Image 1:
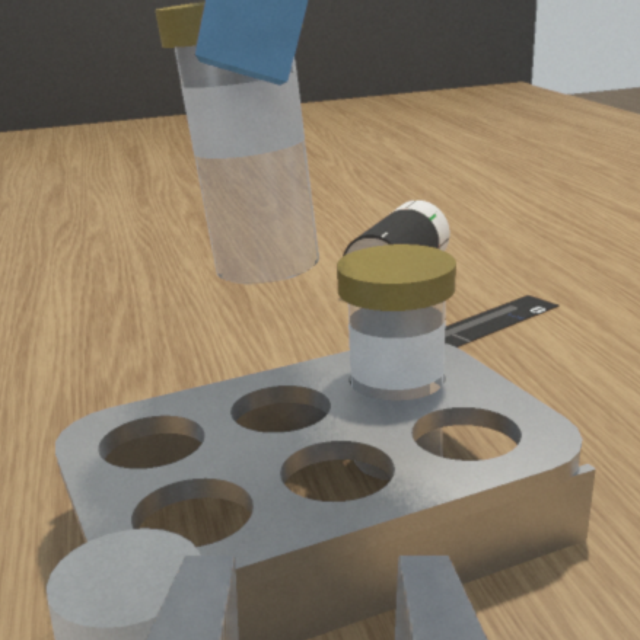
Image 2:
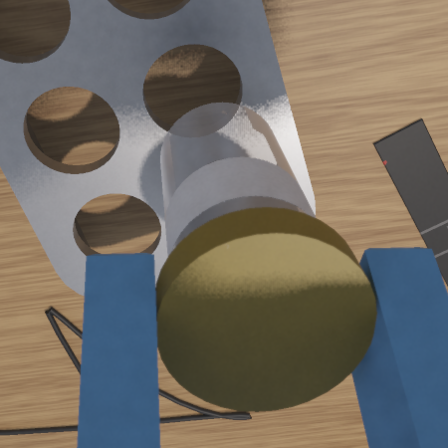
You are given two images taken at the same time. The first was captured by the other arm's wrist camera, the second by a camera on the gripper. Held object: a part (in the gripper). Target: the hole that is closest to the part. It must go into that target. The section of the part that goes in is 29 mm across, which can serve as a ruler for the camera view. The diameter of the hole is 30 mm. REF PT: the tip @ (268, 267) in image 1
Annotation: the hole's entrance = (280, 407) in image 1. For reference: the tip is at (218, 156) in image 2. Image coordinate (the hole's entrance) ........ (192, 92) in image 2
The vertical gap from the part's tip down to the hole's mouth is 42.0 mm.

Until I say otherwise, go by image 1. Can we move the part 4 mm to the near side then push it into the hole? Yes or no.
No. Tilt the part's tail end 3.8° right, pivoting on its tip. Then make that move, and guide it straight in.
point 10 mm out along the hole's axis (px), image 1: (278, 377)
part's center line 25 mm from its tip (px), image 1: (254, 177)
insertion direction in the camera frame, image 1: [0.05, 0.87, 0.49]
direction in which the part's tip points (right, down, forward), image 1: [0.12, 0.87, 0.47]
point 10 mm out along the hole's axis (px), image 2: (194, 105)
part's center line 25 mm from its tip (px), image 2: (231, 204)
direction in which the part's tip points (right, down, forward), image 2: [-0.03, -0.45, 0.89]
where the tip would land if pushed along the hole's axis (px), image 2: (207, 92)
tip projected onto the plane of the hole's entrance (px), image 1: (279, 401)
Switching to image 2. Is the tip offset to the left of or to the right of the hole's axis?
right
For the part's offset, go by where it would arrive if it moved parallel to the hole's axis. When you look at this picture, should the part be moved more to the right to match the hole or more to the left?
left
